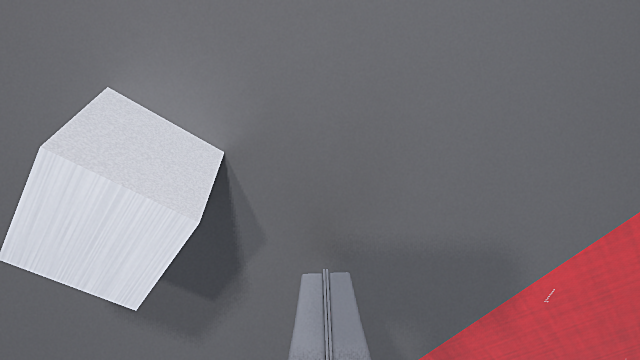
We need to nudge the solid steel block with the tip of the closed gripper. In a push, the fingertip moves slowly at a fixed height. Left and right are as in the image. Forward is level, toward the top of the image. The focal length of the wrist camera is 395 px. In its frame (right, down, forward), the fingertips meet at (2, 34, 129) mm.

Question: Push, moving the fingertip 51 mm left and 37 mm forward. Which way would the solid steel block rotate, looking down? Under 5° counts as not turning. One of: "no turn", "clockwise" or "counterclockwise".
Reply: no turn

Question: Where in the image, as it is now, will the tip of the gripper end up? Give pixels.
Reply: (137, 195)

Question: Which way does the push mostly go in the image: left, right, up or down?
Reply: left

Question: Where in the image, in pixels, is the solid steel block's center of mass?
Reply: (122, 200)

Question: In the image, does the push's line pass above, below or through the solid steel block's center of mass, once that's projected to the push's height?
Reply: Through it

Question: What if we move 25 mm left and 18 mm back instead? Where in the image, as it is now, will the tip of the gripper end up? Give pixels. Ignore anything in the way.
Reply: (254, 322)
